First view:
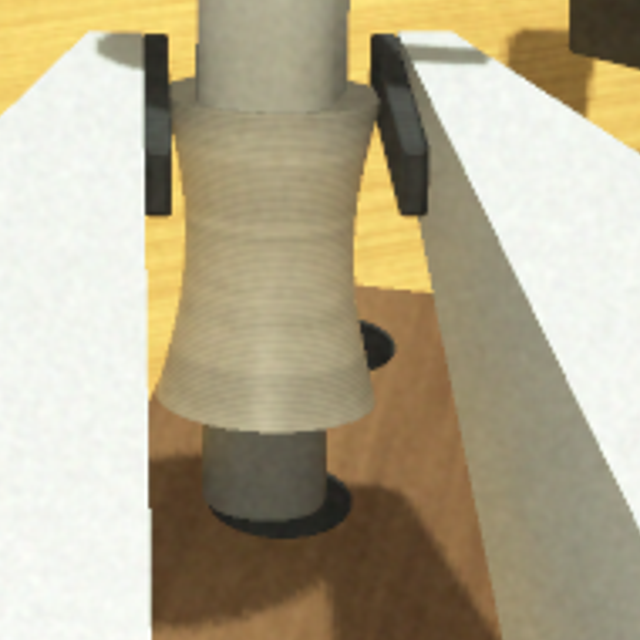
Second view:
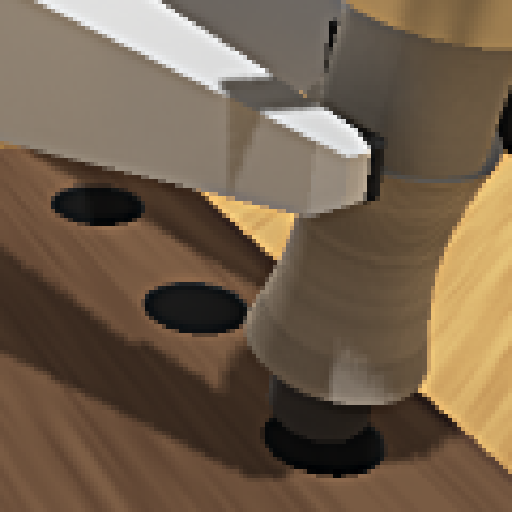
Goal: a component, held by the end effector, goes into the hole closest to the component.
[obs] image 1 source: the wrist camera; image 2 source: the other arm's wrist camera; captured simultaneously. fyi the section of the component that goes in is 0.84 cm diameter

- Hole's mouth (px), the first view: (279, 498)
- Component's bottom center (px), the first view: (263, 498)
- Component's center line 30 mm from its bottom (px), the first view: (273, 60)
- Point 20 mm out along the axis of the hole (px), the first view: (284, 230)
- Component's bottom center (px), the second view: (316, 407)
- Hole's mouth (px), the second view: (323, 440)
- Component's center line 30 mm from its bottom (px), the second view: (408, 100)
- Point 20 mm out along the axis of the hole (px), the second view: (351, 219)
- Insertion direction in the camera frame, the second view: [-0.03, 0.92, 0.39]
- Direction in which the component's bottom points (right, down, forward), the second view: [-0.12, 0.83, 0.54]
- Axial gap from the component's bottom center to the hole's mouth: 1.4 mm
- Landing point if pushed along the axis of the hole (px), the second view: (315, 422)
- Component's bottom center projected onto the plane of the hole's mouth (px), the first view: (263, 517)

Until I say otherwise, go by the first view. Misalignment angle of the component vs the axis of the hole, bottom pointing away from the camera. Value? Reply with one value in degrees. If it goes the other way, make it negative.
-11

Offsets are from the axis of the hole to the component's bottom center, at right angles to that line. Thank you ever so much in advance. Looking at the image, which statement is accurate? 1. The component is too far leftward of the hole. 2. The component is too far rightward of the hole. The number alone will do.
1

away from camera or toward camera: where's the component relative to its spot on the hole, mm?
toward camera, 2.4 mm

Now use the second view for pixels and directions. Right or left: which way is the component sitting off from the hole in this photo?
left

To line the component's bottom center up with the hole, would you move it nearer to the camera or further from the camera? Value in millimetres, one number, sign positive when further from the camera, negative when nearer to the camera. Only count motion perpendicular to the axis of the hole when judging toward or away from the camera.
-2.5

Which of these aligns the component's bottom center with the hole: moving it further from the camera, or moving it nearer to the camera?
Nearer
